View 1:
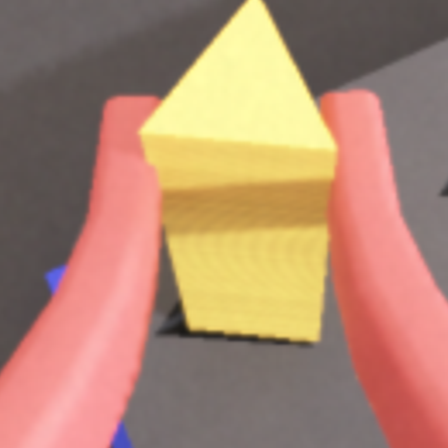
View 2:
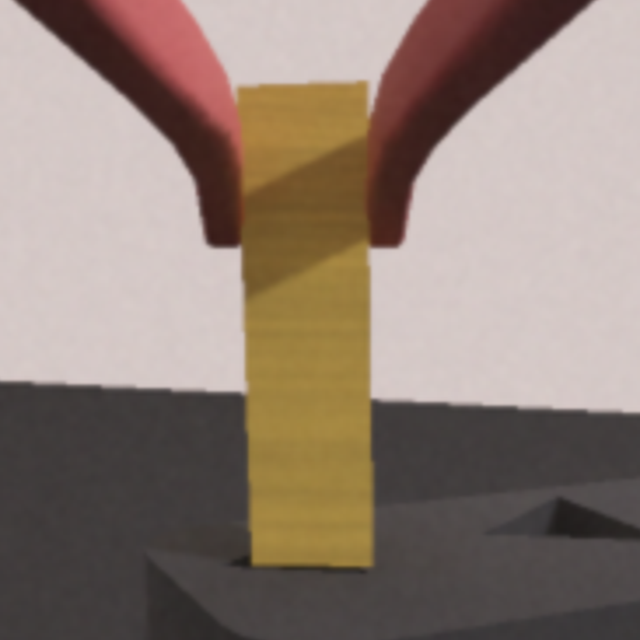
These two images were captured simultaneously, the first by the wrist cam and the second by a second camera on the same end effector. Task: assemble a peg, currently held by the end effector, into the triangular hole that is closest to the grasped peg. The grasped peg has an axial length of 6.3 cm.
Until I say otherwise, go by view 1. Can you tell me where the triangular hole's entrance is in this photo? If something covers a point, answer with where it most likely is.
(237, 294)
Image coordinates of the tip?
(257, 296)
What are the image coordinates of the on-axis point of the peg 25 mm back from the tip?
(253, 234)
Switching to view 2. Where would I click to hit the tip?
(316, 555)
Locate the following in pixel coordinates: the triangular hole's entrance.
(297, 556)
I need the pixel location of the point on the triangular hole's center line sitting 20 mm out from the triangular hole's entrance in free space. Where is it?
(299, 419)
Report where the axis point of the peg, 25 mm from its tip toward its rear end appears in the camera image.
(312, 380)
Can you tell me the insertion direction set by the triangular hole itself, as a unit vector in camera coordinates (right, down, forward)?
[-0.02, 0.97, 0.25]
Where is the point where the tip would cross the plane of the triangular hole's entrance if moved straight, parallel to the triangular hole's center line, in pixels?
(316, 558)
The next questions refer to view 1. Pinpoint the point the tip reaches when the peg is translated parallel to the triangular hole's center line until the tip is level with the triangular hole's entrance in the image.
(257, 297)
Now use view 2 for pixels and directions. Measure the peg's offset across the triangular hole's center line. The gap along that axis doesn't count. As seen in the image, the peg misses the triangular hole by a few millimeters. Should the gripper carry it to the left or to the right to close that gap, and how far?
To the left, 3 mm
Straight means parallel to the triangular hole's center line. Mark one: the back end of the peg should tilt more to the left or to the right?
right
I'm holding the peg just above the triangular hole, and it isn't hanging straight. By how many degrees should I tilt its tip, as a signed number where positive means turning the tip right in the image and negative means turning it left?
-2°
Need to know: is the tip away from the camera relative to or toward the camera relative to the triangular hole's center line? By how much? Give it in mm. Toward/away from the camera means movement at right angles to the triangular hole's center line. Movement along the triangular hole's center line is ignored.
1 mm toward
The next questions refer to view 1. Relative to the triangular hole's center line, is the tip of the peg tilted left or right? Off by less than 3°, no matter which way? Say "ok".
ok
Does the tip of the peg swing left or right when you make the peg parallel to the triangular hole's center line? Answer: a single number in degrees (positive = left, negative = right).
2
